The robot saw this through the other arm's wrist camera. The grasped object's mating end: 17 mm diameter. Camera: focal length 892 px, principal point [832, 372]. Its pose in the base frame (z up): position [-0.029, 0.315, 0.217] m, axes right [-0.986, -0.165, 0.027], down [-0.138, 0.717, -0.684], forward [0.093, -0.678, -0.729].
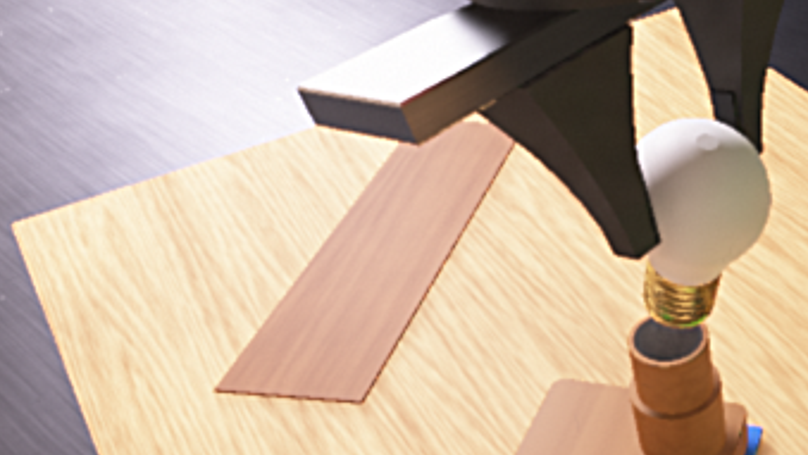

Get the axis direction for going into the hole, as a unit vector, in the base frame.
[0.00, 0.00, -1.00]
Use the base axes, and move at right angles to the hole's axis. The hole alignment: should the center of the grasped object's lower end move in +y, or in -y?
-y
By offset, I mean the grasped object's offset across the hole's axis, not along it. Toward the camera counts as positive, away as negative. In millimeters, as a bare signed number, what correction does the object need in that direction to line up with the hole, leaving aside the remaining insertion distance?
-7.0
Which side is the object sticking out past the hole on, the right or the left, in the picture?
right
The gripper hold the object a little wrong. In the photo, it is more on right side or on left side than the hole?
Right side
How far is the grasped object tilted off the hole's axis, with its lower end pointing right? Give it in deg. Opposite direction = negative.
-10
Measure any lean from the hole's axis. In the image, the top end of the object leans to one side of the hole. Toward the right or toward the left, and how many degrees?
Toward the right, 10°
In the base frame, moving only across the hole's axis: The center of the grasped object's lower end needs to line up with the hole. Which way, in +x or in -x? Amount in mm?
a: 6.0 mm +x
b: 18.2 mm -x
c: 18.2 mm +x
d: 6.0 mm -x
a
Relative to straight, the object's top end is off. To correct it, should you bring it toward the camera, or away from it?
away
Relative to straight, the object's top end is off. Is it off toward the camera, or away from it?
toward
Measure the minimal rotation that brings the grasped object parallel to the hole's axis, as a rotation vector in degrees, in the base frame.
[8, 14, 0]
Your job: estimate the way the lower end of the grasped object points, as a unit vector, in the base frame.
[0.25, -0.14, -0.96]
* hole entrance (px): [668, 337]
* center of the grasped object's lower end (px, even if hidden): [678, 300]
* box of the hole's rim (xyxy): [632, 313, 703, 362]
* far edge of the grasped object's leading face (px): [676, 274]
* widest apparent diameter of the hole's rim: 71 px
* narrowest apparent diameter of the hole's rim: 48 px
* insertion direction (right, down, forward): [-0.03, 0.68, 0.73]
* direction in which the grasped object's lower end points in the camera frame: [-0.25, 0.52, 0.81]
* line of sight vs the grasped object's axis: 37 degrees
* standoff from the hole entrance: 18.1 mm
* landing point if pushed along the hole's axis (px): [685, 354]
